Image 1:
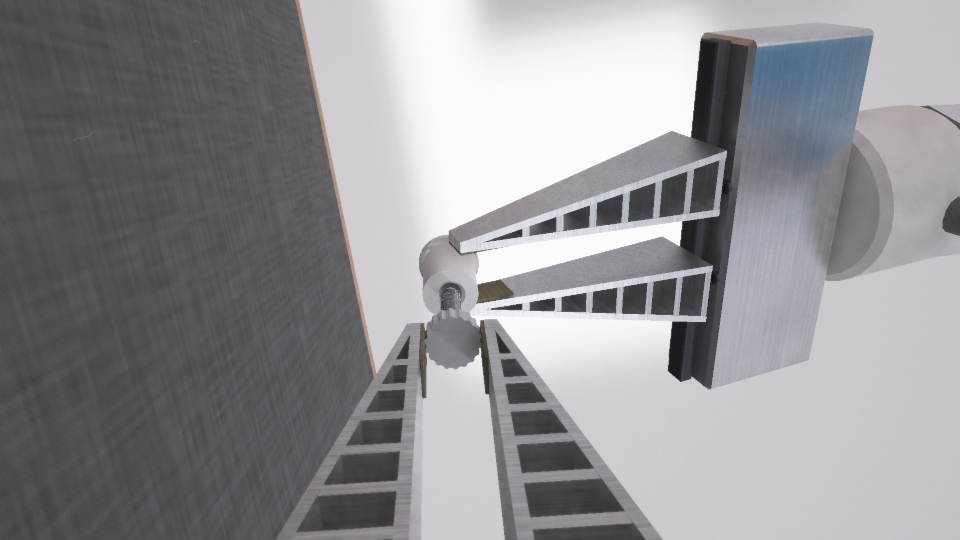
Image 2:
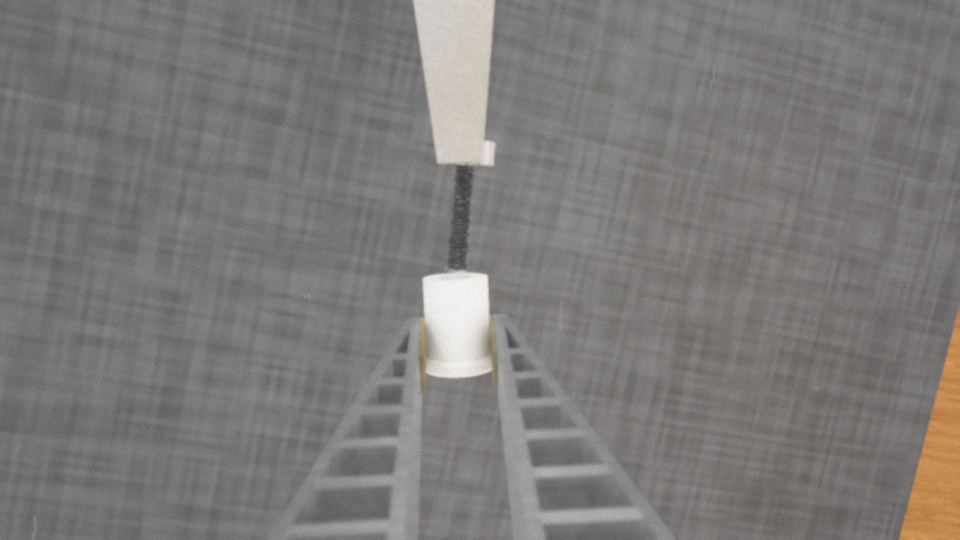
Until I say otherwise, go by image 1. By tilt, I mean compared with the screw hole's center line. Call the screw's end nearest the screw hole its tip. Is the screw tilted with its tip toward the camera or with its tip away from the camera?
It's tilted 7° with its tip away from the camera.
